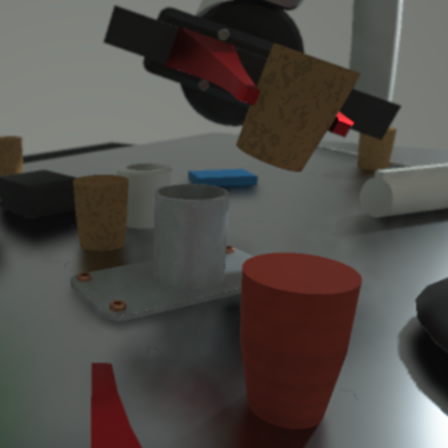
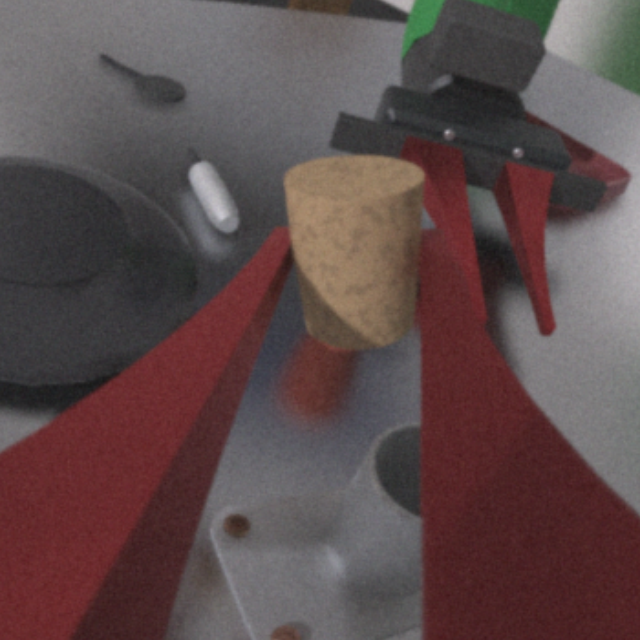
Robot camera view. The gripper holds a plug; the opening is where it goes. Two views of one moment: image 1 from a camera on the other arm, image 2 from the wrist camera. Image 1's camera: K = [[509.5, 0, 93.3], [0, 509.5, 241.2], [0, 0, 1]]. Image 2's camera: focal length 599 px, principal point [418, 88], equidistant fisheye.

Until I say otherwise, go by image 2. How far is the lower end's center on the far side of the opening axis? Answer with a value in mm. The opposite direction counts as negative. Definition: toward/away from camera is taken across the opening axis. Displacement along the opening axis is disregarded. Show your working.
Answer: Image 2: lower end at [359, 319], opening at [435, 472]
Image 1: lower end at [268, 157], opening at [191, 191]
Let g be the gap along the axis, d the offset away from image 2's camera, and s the offset to the right in image 2
s ≈ -25.8 mm
In image 2 it looks 17.4 mm out along the axis: 0.67 g + 0.73 d + 0.12 s = 17.4
In image 1 it looks 10.7 mm out along the axis: 0.98 g - 0.22 d + 0.05 s = 10.7
Solving: g = 15.4 mm, d = 14.0 mm
Answer: +14.0
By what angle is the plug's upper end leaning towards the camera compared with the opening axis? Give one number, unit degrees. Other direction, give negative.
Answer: -1
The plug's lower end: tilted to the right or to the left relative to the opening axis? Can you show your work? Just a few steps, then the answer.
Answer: Lower end at [359, 319]
20 mm back along its center line: [355, 225]
If it were straight, that would be at [392, 236]
The difference has a component of 39.1 px to the left
At about 5.56 px/mm, that's 39.1 / 5.56 = 7.0 mm
Its upper end leans asin(7.0 / 20) = 20° that way, so its lower end points to the right
Answer: Right
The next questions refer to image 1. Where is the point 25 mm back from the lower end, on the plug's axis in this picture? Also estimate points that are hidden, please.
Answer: [308, 74]
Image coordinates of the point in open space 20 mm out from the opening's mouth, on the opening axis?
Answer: [193, 134]
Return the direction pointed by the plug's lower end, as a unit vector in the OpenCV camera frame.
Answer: [-0.30, 0.85, 0.43]
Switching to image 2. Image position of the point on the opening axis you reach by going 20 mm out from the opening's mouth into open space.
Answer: [478, 405]
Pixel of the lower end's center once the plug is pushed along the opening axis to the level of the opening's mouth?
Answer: [338, 372]
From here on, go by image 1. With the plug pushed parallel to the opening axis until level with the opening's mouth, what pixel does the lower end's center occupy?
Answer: [264, 206]
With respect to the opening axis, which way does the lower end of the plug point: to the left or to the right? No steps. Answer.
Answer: Left
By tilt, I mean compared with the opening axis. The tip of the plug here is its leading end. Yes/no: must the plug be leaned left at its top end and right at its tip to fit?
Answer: yes
